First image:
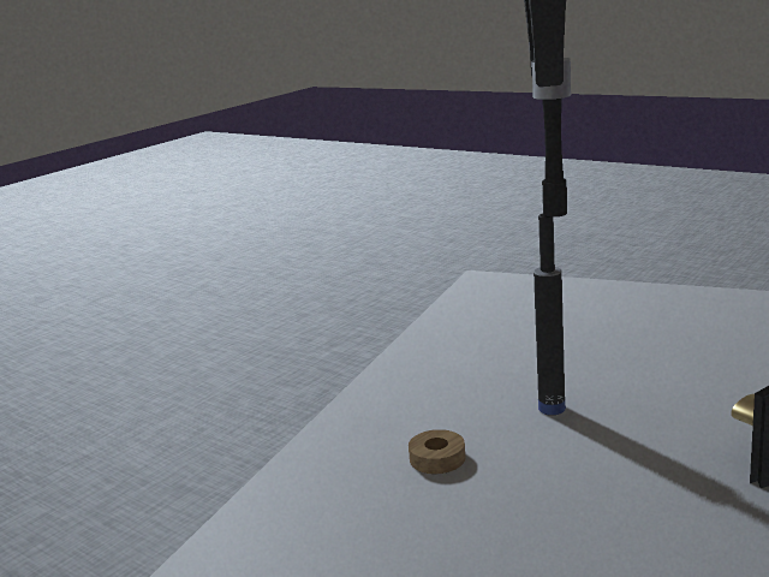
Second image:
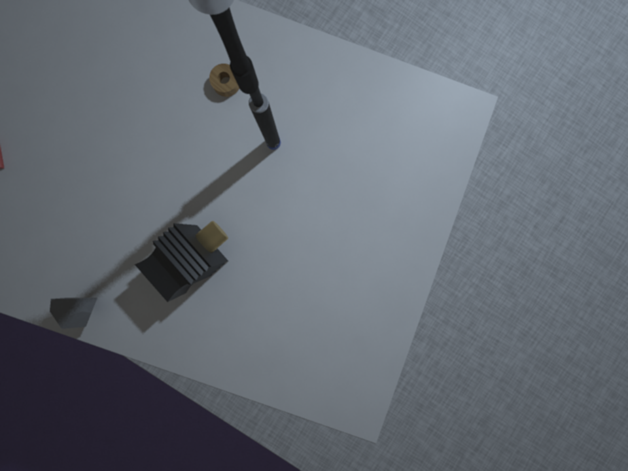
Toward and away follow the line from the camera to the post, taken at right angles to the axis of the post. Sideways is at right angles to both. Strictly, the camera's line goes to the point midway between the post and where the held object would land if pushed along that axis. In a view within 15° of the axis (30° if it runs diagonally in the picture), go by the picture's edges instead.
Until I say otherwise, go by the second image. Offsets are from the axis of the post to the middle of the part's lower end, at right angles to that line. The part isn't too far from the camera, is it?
No, it isn't.
